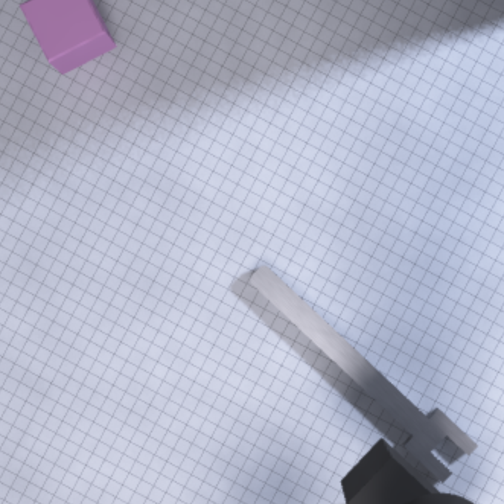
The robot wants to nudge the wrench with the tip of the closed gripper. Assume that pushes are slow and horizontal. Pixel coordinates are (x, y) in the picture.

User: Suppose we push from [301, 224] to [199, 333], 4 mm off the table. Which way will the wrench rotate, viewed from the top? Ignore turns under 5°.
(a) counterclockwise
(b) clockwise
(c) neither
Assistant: a
